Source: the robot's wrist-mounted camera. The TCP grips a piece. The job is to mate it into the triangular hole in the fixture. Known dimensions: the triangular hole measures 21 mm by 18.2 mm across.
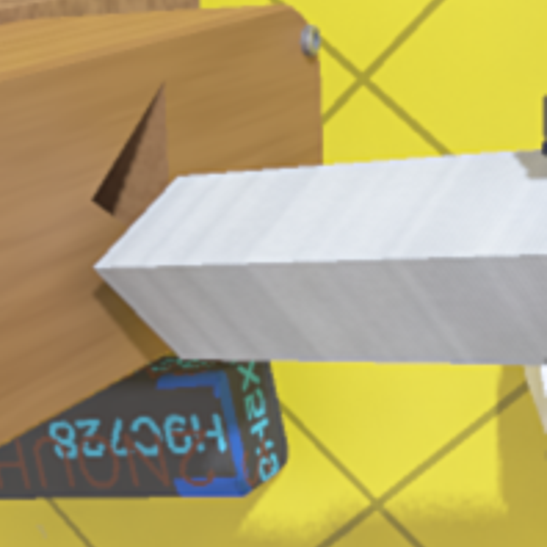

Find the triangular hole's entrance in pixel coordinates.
(143, 180)
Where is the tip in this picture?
(152, 267)
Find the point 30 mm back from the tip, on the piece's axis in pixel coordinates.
(439, 259)
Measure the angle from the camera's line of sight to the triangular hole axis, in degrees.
63°
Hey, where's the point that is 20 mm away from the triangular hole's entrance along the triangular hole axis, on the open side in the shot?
(323, 183)
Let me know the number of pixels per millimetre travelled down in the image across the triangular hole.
8.9
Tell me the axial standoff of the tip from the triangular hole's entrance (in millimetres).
4 mm
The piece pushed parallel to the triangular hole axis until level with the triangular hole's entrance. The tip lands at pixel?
(121, 265)
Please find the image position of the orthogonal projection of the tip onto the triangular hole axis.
(175, 180)
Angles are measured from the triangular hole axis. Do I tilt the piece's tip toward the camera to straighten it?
Yes.
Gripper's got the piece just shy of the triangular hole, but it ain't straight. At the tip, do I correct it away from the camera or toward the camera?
Toward
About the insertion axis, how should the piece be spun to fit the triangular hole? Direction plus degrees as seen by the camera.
CCW 13°
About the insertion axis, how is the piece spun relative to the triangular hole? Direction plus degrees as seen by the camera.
CW 13°
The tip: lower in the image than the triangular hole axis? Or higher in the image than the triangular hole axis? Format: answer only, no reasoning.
Lower
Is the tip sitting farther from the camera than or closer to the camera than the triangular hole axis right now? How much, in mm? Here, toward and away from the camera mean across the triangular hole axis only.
Closer, 4 mm
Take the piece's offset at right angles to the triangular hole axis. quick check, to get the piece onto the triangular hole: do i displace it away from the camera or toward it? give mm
away from the camera, 4 mm
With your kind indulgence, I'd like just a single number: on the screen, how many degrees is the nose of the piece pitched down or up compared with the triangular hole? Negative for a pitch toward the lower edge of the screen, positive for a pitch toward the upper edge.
-5°
